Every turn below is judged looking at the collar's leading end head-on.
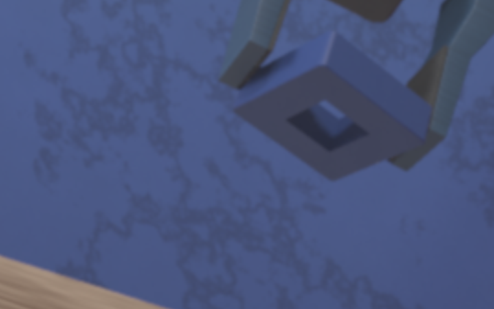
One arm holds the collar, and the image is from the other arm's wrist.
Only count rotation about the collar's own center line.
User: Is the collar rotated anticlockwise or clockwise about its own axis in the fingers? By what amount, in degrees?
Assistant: 16° clockwise

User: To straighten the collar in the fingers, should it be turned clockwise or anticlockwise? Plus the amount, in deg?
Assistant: 16° anticlockwise
